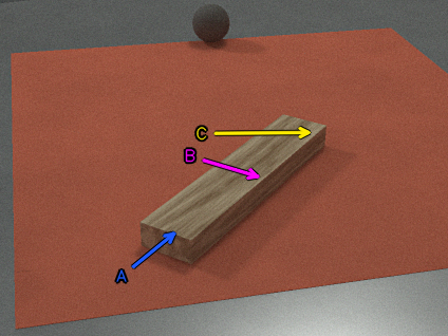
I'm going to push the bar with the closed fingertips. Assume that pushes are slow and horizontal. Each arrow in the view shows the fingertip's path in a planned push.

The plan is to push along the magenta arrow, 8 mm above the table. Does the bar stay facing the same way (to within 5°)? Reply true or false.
false
